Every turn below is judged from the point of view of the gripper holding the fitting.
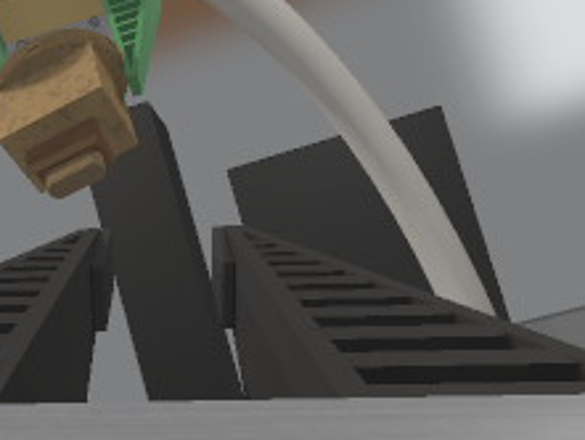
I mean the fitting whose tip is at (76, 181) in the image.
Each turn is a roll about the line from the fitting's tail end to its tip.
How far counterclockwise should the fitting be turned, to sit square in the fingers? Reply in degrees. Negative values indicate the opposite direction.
12
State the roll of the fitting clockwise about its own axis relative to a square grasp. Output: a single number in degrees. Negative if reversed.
12
